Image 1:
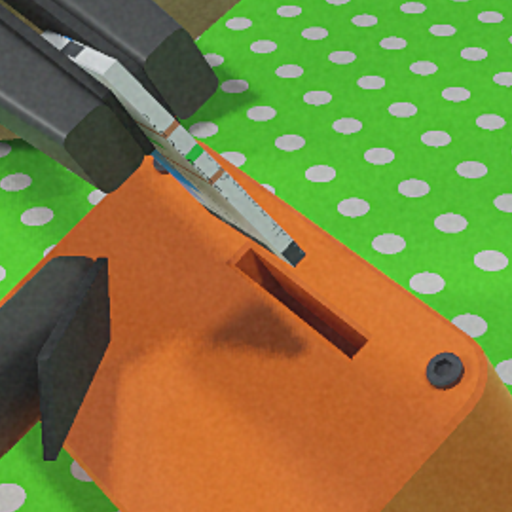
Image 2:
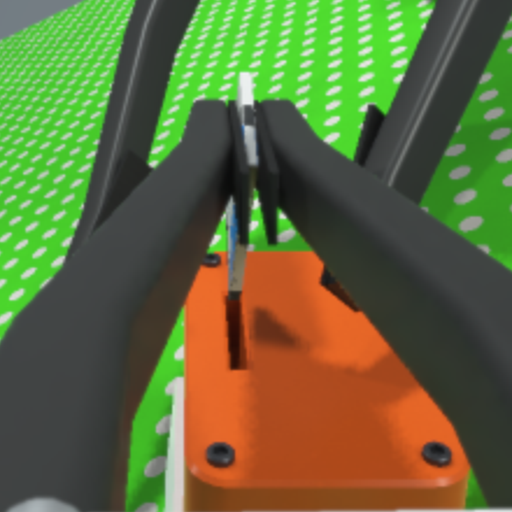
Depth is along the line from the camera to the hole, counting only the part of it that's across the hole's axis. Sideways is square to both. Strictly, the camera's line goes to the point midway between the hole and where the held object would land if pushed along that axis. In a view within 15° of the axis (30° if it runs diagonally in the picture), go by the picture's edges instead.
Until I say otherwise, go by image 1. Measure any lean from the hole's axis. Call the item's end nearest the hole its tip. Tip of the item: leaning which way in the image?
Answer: Right

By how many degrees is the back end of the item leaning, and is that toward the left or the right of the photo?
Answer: 6°, toward the left.

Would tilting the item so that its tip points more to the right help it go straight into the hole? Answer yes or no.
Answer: no

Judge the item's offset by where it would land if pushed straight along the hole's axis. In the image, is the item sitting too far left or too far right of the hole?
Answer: Right

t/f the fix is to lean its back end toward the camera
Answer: true

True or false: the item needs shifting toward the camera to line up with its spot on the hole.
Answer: False
